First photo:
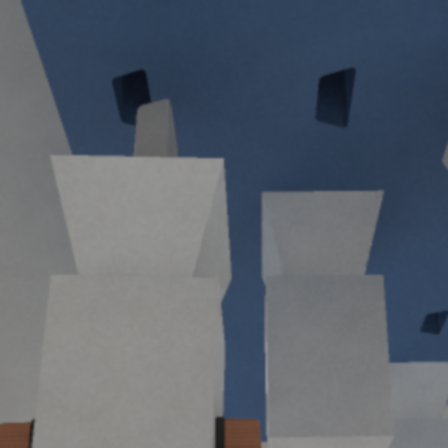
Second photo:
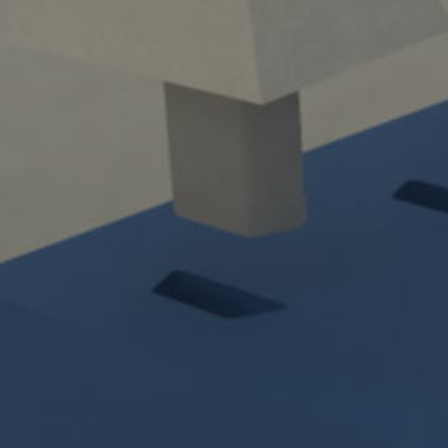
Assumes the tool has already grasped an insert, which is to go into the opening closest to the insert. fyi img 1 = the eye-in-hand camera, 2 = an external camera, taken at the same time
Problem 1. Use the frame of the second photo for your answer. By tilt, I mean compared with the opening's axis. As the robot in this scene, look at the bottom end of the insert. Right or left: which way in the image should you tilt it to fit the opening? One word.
left
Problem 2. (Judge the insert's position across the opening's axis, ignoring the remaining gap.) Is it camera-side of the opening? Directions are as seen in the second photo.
No.
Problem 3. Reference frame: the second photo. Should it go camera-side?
Yes.
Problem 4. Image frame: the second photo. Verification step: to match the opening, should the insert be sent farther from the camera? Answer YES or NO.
NO
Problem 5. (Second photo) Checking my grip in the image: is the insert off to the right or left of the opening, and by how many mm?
Right, 2.0 mm
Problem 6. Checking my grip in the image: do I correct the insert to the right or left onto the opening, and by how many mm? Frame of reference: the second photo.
Left, 2.0 mm
